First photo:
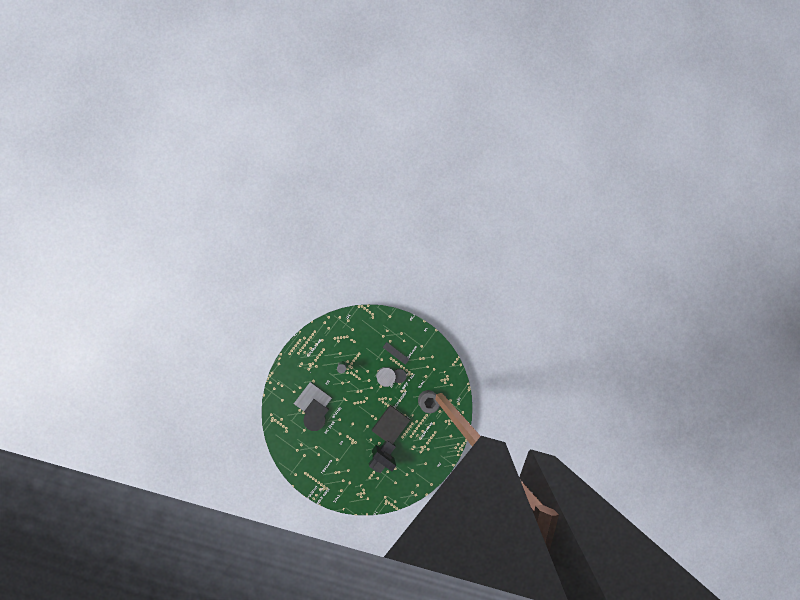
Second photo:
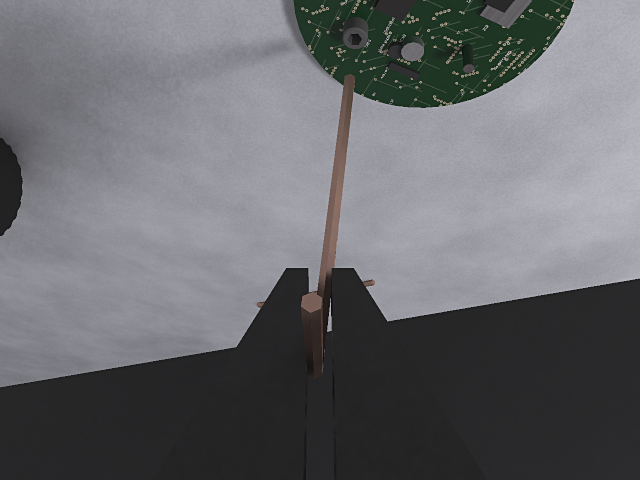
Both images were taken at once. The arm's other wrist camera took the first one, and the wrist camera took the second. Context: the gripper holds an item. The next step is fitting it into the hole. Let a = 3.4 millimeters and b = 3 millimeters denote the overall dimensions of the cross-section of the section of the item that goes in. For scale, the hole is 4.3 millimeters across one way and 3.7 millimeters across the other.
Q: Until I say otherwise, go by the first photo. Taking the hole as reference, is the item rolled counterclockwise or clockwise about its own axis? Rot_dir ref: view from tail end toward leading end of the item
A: Counterclockwise
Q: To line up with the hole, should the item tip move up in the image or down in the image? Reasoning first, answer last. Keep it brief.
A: Leading end at (439, 397), hole at (430, 403)
Gap along the axis ≈ 11.3 mm
Pushed straight in, it lands at (434, 391)
Its miss has a component of 11.6 px up in the image
Scale that way ≈ 2.84 px/mm
Offset = 11.6 / 2.84 = 4.1 mm
So: Down
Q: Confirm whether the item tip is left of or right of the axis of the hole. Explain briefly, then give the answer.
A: Leading end at (439, 397), hole at (430, 403)
Gap along the axis ≈ 11.3 mm
Pushed straight in, it lands at (434, 391)
Its miss has a component of 4.2 px right
Scale that way ≈ 2.8 px/mm
Offset = 4.2 / 2.8 = 1.5 mm
So: Right
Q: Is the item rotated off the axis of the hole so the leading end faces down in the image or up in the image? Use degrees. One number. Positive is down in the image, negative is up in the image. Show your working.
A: Leading end at (439, 397)
50 mm back along its center line: (480, 446)
If it were straight, that would be at (479, 441)
The difference has a component of 4.5 px down in the image
At about 4.53 px/mm, that's 4.5 / 4.53 = 1.0 mm
Its tail end leans asin(1.0 / 50) = 1° that way, so its leading end points up in the image
So: -1
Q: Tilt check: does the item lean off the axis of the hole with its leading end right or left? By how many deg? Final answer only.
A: 0 degrees
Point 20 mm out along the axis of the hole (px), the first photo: (440, 416)
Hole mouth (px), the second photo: (354, 39)
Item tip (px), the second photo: (349, 78)
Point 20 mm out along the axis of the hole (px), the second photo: (349, 87)
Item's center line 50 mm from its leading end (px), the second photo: (332, 222)
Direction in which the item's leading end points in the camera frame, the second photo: [0.11, -0.84, 0.53]
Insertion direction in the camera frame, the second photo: [0.10, -0.85, 0.52]
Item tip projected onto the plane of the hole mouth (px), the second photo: (352, 51)
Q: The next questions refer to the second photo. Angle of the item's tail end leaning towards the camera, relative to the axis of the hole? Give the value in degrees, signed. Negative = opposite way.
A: 1
